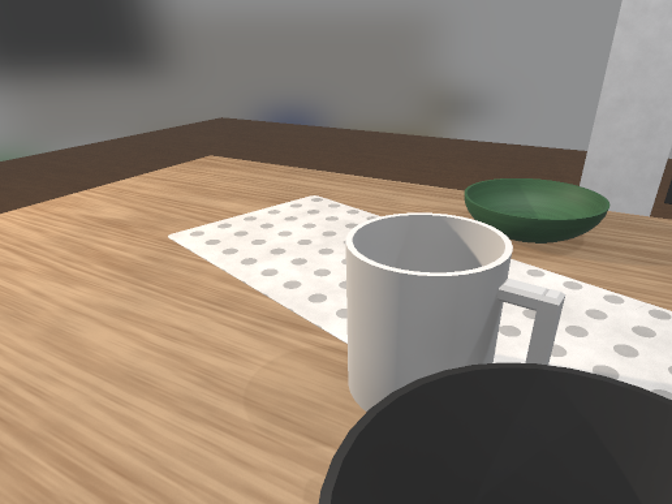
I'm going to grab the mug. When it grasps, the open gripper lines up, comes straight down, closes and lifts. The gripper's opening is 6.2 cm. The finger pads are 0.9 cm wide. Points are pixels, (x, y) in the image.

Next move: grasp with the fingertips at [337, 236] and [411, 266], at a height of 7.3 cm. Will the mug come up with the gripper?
Yes
